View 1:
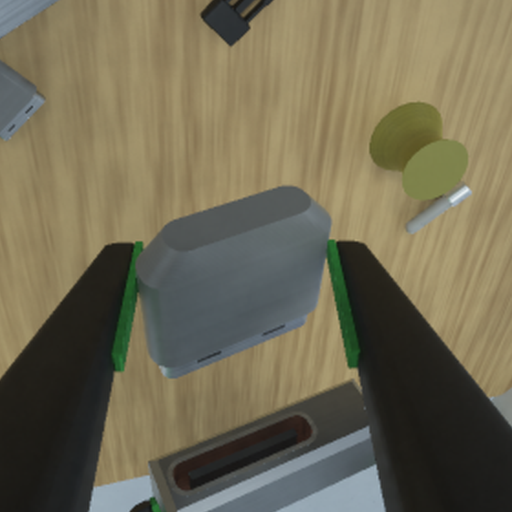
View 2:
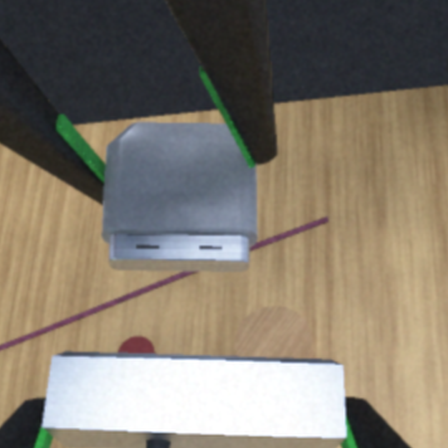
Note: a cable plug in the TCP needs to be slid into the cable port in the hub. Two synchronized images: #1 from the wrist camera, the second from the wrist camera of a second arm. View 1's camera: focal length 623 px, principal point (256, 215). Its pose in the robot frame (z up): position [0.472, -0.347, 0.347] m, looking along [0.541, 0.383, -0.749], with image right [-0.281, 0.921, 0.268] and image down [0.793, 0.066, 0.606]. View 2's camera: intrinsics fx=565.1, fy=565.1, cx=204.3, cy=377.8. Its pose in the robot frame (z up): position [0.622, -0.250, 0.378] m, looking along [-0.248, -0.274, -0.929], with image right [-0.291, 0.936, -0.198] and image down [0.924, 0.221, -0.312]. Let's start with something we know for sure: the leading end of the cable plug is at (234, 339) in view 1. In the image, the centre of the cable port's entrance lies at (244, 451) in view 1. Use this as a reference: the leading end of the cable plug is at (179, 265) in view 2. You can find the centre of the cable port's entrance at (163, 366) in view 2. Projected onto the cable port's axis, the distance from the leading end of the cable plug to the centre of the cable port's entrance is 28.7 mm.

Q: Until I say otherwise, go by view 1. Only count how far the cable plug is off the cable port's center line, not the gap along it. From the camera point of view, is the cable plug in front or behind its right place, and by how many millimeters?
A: Behind, 8 mm
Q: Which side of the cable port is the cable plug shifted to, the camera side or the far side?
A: The far side, 8 mm.
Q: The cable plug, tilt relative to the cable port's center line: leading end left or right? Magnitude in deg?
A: left, 1 deg
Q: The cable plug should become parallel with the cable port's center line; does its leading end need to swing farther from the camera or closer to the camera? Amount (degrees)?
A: closer, 7 deg
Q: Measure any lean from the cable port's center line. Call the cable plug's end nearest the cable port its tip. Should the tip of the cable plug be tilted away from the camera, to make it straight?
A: No
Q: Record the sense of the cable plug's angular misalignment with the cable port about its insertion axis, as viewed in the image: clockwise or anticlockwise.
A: anticlockwise
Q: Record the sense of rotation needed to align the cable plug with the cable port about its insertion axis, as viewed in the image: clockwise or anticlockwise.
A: clockwise
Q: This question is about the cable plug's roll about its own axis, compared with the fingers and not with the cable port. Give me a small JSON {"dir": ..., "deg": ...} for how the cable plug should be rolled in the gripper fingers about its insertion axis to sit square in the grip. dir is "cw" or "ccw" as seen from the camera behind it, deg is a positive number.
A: {"dir": "cw", "deg": 26}
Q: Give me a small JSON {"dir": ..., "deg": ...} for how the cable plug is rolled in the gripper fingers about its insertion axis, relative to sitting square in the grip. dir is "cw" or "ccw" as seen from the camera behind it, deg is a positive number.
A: {"dir": "ccw", "deg": 26}
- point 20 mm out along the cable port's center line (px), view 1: (245, 396)
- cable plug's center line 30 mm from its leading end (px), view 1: (237, 241)
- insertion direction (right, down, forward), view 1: [-0.02, 0.80, 0.60]
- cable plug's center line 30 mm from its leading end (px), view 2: (181, 154)
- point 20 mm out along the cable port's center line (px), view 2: (169, 280)
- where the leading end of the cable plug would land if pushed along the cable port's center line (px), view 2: (172, 379)
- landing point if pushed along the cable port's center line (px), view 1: (234, 421)
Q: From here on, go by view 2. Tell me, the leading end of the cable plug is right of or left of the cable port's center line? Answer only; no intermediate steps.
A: right
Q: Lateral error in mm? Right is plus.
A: 2 mm
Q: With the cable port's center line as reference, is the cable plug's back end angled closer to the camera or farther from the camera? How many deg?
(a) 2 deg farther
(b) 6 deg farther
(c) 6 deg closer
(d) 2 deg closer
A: c
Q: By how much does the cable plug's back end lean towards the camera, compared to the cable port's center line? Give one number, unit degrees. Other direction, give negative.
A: 6
